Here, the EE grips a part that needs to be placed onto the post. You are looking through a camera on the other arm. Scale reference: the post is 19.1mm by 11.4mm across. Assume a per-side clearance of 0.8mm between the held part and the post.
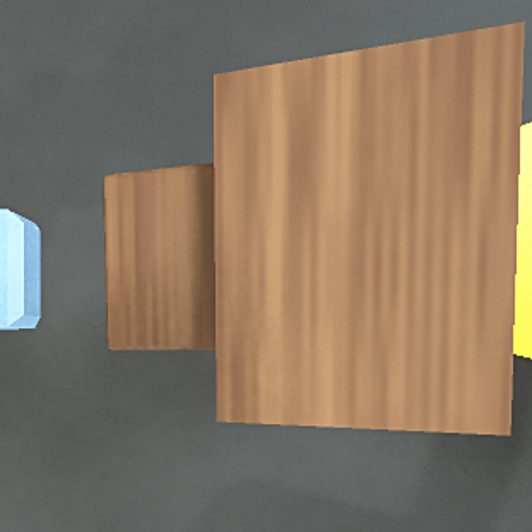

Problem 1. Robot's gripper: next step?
Roll the part 5° clockwise, as seen from its rear end. Shift the part 6.3 mm nearer to the camera. Then push it straight on.
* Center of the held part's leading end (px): (120, 265)
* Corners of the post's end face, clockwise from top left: (23, 222), (40, 231), (40, 316), (23, 314)
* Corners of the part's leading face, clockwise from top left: (102, 173), (131, 192), (134, 340), (106, 350)
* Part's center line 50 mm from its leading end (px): (474, 246)
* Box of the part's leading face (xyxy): [102, 173, 134, 350]
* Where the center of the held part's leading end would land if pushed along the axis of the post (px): (45, 269)
